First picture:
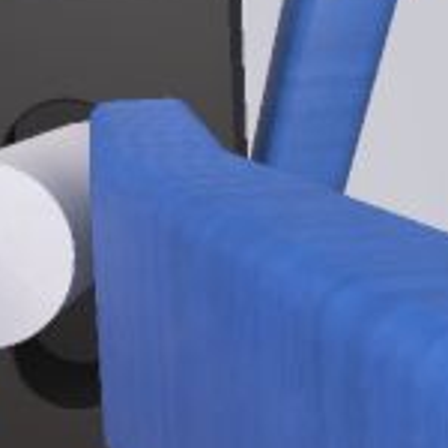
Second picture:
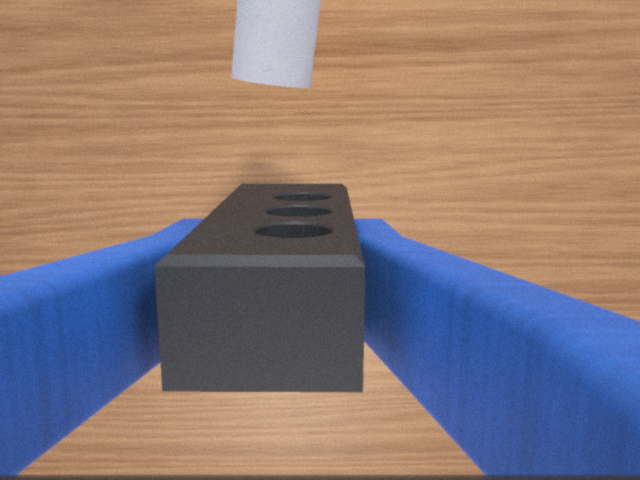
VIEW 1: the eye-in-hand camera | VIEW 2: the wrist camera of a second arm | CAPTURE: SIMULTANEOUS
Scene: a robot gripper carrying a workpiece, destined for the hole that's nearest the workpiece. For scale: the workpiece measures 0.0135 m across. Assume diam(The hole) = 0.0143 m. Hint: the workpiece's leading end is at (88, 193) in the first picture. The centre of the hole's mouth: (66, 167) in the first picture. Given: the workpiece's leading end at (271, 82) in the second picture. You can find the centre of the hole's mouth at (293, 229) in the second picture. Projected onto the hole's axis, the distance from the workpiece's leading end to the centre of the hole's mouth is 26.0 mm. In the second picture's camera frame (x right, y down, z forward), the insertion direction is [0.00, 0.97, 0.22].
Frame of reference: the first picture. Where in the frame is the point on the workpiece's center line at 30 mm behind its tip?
(23, 231)
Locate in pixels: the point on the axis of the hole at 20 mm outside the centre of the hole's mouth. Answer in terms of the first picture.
(55, 201)
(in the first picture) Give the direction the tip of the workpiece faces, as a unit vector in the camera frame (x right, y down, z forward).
[0.19, -0.11, 0.98]
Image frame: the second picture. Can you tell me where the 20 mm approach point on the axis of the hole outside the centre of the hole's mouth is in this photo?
(292, 117)
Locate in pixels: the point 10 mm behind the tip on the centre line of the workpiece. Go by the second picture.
(277, 20)
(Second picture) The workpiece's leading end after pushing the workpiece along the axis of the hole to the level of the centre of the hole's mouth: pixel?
(273, 231)
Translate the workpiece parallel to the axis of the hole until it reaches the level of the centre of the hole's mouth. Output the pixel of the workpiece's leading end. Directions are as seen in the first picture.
(97, 149)
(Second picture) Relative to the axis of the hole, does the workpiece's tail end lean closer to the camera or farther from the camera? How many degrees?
Closer, 5°
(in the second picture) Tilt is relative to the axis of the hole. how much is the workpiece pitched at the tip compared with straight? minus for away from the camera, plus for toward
-5°
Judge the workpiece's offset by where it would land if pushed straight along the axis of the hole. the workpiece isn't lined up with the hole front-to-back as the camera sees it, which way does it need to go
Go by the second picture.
back, away from the camera
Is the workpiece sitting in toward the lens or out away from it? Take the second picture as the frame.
in
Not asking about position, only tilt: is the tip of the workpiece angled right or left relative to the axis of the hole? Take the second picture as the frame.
Left
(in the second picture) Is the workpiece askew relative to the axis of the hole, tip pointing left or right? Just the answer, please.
Left
